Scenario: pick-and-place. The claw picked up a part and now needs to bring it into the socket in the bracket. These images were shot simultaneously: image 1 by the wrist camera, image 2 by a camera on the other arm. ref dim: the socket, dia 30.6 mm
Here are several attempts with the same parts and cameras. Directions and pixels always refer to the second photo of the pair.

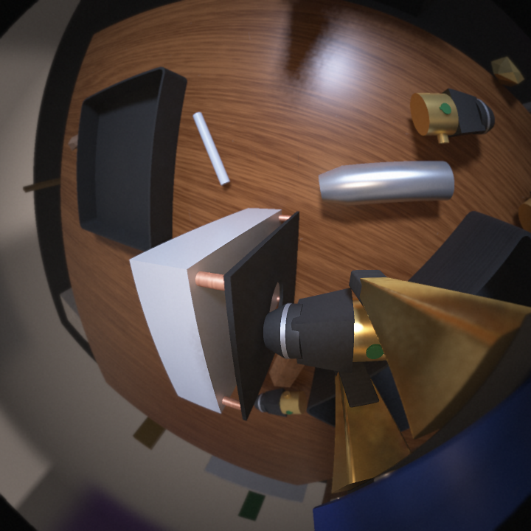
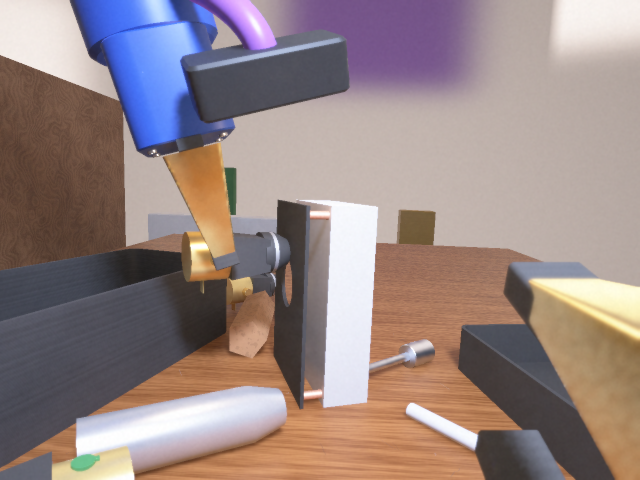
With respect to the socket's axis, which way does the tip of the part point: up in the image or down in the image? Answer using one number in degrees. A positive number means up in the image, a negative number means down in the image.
3
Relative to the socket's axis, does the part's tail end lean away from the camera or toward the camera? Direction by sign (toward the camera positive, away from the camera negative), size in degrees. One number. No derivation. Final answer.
11
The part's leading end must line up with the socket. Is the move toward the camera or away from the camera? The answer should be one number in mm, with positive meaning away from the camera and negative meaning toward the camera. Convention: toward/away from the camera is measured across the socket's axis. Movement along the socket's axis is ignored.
4.0

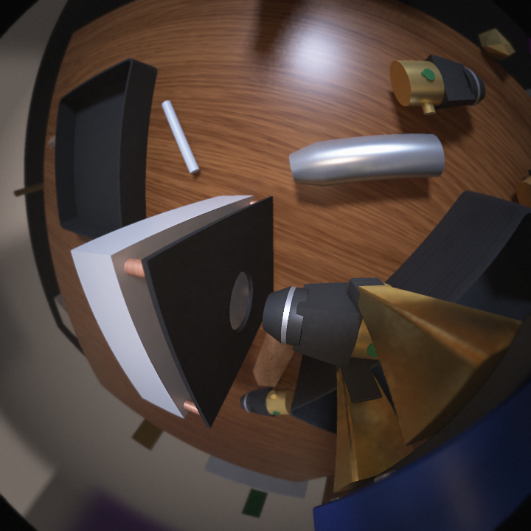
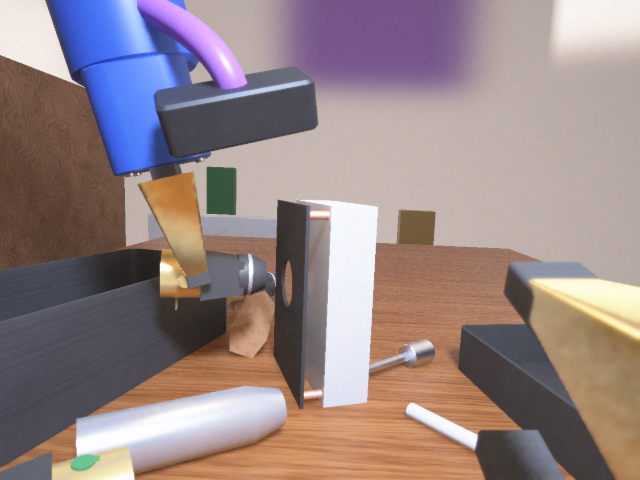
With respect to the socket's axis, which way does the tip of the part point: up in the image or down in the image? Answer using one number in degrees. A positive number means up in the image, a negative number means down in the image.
-2
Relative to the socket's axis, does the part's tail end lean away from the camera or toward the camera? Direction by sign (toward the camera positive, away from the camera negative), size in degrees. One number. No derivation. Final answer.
0
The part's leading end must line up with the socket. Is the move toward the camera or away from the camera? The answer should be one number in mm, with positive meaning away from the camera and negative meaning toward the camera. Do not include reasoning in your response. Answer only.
1.6

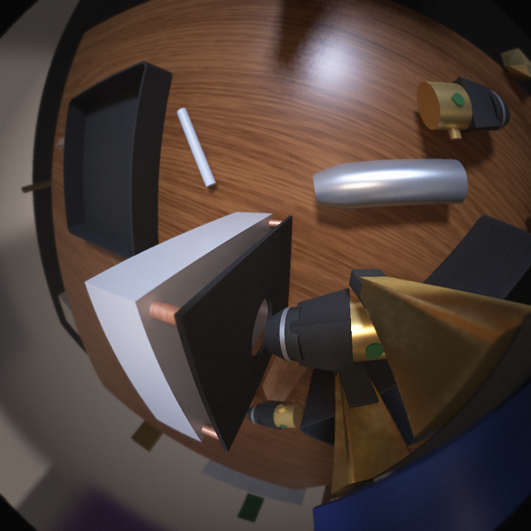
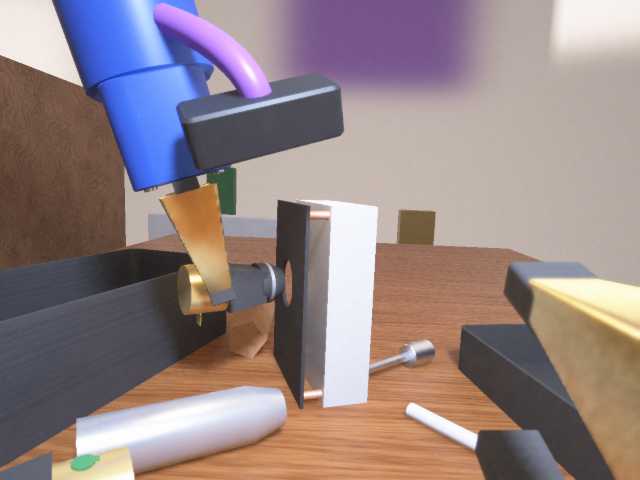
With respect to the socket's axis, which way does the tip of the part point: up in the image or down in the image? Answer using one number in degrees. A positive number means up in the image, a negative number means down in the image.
3
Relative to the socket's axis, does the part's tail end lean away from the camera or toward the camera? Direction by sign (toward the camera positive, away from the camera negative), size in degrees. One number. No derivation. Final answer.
16
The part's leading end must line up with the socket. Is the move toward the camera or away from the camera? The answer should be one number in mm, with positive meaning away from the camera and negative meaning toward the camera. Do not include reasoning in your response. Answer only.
-2.9
